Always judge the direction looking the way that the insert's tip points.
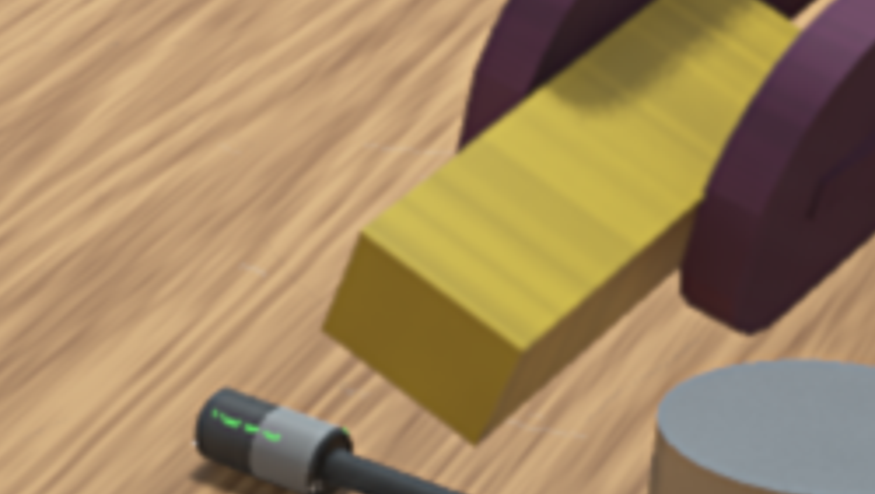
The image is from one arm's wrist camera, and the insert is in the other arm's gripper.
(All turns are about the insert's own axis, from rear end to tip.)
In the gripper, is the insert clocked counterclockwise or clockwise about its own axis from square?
Counterclockwise
